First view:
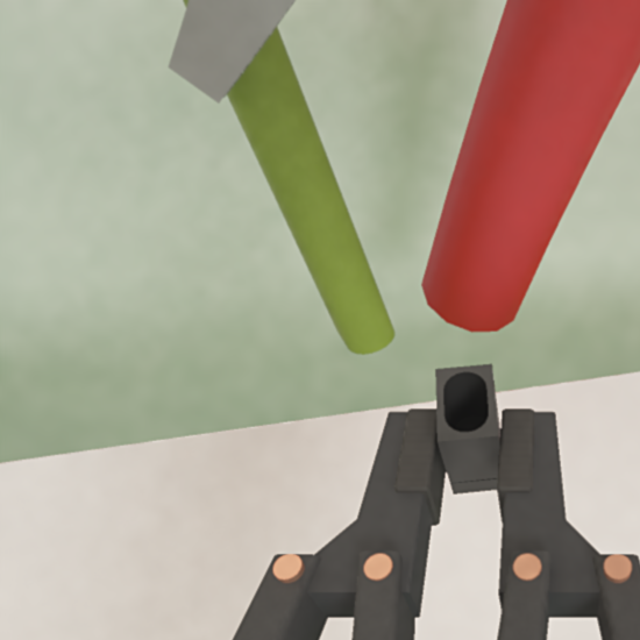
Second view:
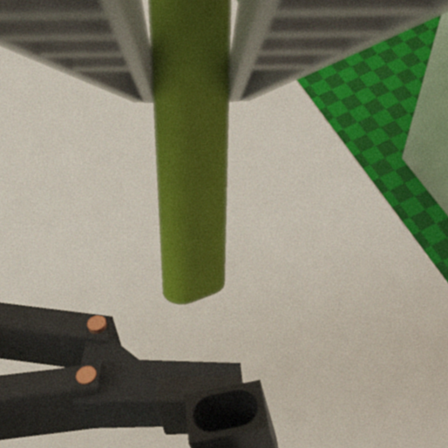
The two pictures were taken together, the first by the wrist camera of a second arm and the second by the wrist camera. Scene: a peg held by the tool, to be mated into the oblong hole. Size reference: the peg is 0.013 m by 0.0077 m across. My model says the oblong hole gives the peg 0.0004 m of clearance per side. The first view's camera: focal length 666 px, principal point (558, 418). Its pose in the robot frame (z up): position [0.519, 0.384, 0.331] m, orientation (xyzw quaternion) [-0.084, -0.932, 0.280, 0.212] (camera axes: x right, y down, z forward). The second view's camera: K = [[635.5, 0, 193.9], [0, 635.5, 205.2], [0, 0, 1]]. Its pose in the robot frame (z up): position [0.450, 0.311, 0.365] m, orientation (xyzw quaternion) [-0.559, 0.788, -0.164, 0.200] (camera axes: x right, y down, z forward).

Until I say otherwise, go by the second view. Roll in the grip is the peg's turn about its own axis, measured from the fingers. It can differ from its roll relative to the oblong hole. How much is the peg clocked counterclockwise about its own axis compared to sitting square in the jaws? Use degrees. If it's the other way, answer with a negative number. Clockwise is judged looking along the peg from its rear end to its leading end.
28.4
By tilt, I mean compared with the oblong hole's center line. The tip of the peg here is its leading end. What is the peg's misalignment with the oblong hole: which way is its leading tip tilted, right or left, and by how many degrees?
Left, 13.9 degrees
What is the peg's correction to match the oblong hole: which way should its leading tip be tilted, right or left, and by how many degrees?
Right, 13.9 degrees
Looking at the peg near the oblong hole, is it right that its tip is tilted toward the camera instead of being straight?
Yes
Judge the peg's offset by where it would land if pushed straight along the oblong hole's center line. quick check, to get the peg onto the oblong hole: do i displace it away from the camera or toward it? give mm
toward the camera, 13.2 mm
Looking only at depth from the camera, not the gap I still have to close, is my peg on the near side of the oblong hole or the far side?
It's on the far side.
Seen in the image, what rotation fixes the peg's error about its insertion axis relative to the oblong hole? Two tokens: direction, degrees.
clockwise 25.2
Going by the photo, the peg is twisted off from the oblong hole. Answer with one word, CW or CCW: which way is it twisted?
CCW
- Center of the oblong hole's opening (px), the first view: (465, 401)
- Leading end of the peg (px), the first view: (365, 329)
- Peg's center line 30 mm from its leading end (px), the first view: (286, 145)
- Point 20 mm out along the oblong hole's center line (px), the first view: (452, 336)
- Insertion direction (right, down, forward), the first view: [-0.01, 0.51, 0.86]
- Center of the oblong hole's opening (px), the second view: (225, 410)
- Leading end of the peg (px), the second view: (194, 286)
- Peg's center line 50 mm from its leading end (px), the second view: (190, 39)
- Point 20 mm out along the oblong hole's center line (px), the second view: (204, 353)
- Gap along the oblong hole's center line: 23.7 mm
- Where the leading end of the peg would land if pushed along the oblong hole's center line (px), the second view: (218, 356)
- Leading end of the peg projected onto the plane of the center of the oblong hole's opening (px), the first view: (394, 407)
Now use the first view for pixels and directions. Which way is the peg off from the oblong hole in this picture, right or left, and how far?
Left, 13.1 mm
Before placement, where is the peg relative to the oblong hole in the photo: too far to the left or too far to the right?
It's too far to the left.
